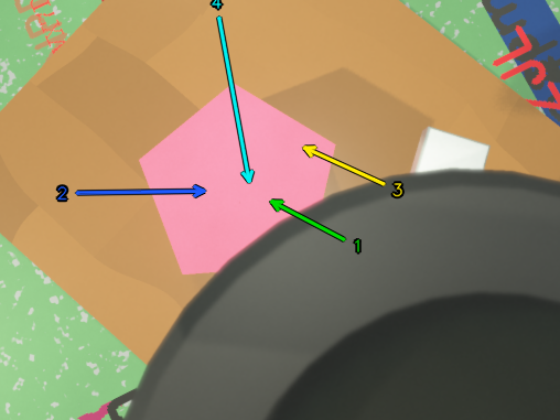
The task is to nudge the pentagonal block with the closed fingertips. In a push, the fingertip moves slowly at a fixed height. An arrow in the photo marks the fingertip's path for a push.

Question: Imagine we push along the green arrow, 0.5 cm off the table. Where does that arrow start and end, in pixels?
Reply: From [343, 239] to [272, 201]

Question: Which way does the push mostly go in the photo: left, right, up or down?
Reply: left

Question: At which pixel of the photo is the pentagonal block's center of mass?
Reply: [244, 187]

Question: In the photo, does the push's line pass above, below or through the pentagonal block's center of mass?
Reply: Through it

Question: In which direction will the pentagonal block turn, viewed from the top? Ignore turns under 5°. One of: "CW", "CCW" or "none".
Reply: none
